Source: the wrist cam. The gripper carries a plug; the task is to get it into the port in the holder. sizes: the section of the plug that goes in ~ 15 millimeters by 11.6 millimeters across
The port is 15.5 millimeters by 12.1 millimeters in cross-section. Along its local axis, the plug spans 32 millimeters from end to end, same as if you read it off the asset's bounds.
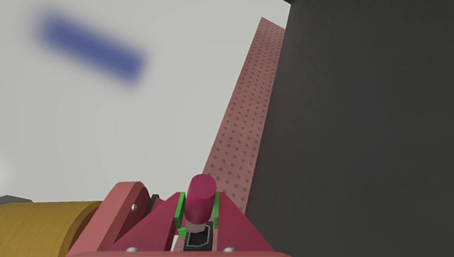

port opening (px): [199, 234]
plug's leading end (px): [195, 221]
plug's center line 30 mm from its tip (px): [202, 188]
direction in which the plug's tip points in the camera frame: [-0.20, 0.85, 0.49]
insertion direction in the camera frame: [-0.04, 0.87, 0.50]
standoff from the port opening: 12.4 mm
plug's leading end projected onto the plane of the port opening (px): [196, 234]

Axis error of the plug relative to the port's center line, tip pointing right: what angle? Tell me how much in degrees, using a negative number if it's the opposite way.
-9

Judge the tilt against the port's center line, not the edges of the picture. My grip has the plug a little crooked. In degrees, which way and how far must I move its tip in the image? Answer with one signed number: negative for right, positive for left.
-9°

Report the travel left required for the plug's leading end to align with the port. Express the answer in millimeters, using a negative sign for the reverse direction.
-1.6
